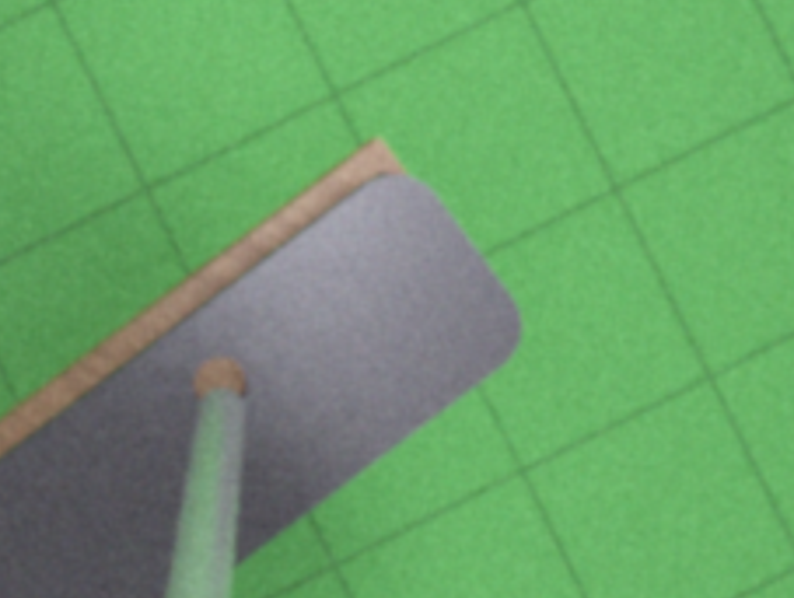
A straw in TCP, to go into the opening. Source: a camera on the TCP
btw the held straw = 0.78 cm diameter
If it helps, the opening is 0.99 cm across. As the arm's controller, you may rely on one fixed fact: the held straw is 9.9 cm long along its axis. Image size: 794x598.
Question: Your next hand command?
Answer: Swing the straw's tail end 6 degrees right and 8 degrees up in the image, pivoting on its leading end. Shift the straw 1 mm right and 1 mm up in the image. Then slide it straight in.
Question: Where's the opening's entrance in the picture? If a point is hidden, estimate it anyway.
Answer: (220, 384)
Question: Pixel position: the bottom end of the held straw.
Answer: (222, 409)
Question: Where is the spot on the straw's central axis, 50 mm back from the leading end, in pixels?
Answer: (206, 529)
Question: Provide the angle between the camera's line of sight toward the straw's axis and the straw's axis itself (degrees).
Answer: 19 degrees
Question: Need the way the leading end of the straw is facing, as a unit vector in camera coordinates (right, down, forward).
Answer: [0.10, -0.13, 0.99]
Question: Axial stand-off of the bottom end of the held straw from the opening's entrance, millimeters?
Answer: Unclear when looking along the axis: probably 0 to 22 mm. A side view would help.
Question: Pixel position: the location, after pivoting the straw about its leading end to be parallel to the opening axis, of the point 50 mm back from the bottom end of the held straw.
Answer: (245, 482)
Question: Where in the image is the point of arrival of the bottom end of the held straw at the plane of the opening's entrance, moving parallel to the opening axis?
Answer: (215, 389)
